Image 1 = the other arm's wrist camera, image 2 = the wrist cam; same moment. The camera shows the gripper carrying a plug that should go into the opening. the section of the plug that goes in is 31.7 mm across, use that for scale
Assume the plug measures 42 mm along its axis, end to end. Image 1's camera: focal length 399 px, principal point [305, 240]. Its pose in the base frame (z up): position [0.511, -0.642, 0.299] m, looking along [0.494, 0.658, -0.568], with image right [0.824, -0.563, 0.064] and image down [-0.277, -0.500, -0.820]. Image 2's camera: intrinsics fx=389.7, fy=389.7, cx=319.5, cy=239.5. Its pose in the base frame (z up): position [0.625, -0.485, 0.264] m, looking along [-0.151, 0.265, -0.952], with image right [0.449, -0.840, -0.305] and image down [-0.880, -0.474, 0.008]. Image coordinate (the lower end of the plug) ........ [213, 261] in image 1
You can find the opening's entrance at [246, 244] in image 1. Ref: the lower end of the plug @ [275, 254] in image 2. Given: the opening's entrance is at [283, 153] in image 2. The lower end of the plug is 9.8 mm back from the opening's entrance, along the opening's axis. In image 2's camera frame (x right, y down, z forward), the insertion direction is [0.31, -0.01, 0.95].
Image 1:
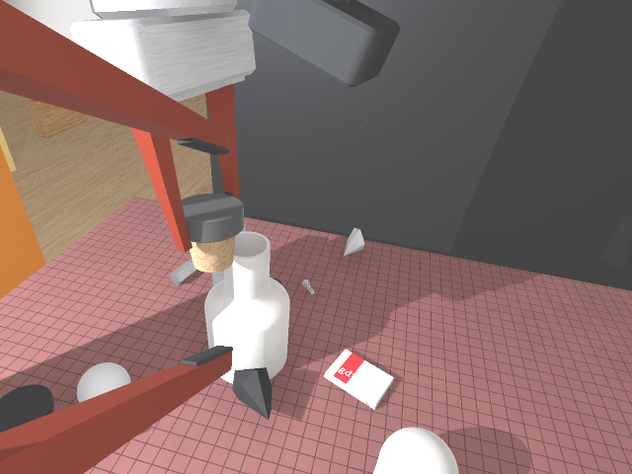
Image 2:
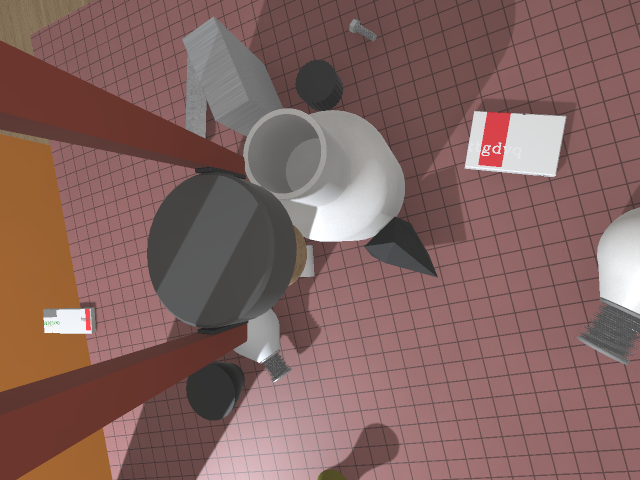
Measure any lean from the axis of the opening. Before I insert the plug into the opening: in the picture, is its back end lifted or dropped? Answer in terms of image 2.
Lifted
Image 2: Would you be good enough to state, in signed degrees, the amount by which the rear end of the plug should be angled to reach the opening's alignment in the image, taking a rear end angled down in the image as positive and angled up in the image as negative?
+3.4°
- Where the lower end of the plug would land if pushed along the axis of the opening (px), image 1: [214, 272]
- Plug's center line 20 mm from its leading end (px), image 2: [246, 252]
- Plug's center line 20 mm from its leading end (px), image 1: [211, 235]
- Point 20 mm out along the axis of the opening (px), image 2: [261, 142]
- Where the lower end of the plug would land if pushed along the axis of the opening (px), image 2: [285, 253]
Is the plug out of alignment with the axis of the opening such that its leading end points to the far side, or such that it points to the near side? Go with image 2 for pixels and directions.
Near side
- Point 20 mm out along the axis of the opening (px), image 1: [245, 222]
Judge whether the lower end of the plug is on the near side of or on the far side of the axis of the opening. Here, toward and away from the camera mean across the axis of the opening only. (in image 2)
Near side
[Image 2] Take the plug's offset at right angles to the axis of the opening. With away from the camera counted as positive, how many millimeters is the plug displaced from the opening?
-9.4 mm
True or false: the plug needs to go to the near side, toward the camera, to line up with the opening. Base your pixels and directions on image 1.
False
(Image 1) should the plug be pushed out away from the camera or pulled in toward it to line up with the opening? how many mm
pushed out away from the camera, 32.2 mm
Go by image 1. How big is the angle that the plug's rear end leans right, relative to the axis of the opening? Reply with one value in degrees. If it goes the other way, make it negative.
-1.0
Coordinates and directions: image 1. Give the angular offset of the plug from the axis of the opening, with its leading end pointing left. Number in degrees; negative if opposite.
-1.0
